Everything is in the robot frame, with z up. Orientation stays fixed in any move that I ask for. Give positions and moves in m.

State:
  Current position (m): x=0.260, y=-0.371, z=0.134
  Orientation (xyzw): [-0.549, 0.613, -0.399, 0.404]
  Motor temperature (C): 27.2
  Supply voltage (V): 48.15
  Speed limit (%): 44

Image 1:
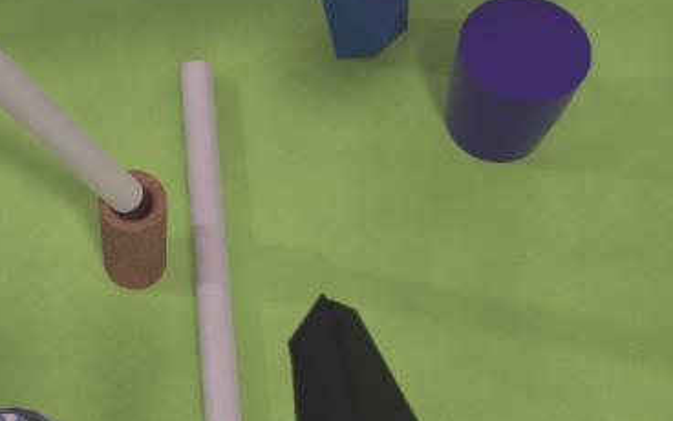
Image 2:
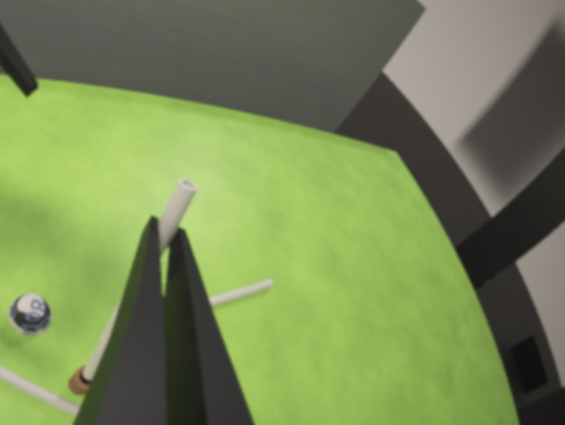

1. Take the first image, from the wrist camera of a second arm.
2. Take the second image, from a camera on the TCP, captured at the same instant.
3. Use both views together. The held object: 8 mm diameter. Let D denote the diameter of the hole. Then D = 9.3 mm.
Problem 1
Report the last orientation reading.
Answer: [-0.549, 0.613, -0.399, 0.404]
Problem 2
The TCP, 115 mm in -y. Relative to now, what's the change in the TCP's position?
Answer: x=0.000, y=-0.115, z=0.000
